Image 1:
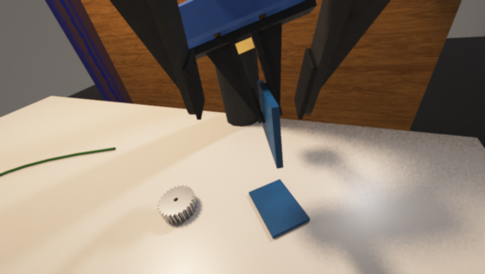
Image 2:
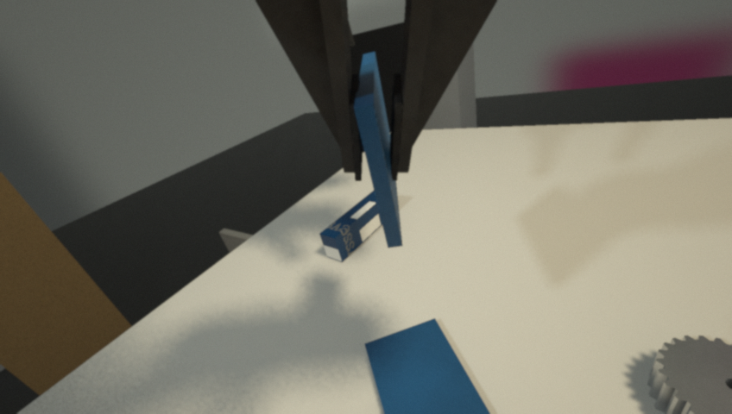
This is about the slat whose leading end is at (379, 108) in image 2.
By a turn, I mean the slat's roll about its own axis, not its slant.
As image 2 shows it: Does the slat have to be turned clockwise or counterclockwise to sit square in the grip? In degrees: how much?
Clockwise, 11.3°
